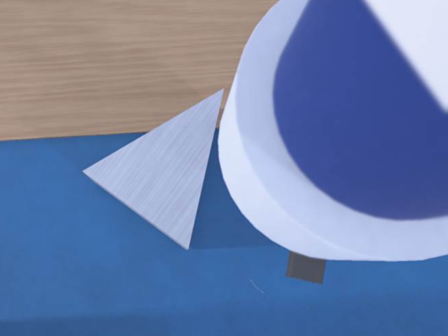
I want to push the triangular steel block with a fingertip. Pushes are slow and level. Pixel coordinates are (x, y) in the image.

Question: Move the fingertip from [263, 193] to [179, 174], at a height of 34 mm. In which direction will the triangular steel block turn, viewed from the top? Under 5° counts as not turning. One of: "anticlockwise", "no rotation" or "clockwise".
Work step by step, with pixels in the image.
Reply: In the image, it goes mostly left.
The center of mass is at [166, 173]. Projected to the push's height, it's at [165, 169].
The push's line passes through the center of mass.
Pushing left, through the center of mass, slides it with almost no turn.
Answer: no rotation
